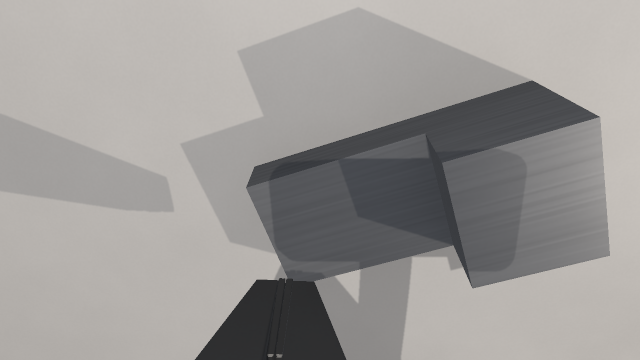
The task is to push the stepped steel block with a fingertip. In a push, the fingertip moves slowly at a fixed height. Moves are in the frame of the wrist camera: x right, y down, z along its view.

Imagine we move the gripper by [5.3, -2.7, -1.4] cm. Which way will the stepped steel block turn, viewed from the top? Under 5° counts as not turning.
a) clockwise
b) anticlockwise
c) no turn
c

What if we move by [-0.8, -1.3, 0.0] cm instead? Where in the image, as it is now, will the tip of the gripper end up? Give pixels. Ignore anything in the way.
[259, 246]

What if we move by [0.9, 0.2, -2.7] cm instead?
[317, 338]
